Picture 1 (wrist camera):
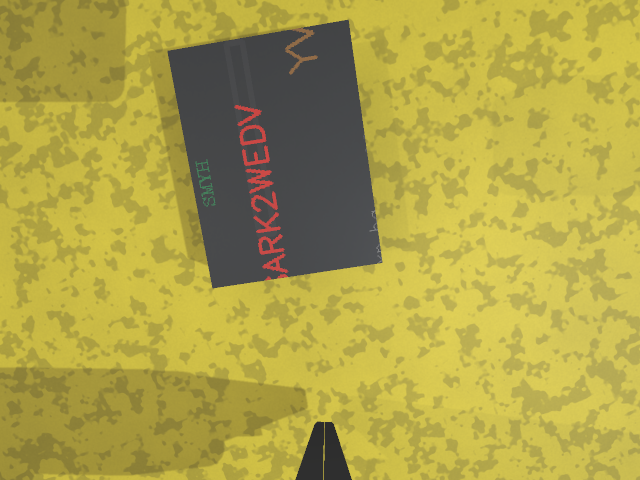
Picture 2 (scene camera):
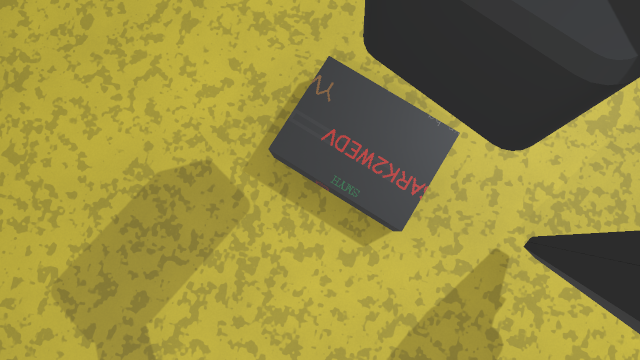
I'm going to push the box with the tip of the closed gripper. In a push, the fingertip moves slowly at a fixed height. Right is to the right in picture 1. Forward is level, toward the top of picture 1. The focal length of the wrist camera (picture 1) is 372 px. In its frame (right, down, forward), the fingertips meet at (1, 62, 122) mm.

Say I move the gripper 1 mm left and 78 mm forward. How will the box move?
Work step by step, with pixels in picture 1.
The push goes from (324, 428) to (321, 189).
In picture 1, it goes mostly up.
The center of mass is at (281, 163).
The push's line passes right of the center of mass.
Pushing up, right of the center of mass, turns it counterclockwise.
Answer: It slides, and turns counterclockwise by about 15° (seen from above).
